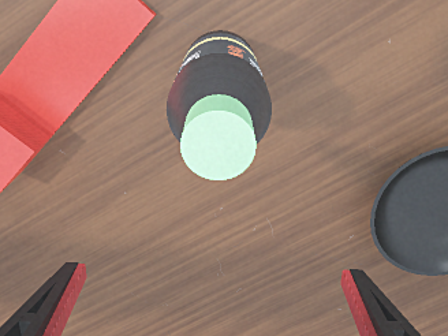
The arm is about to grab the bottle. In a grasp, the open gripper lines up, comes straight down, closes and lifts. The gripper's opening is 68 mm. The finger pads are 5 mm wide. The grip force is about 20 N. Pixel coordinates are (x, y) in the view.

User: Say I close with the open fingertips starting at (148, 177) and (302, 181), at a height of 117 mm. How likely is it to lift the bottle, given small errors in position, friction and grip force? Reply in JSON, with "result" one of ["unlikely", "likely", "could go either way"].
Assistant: {"result": "unlikely"}
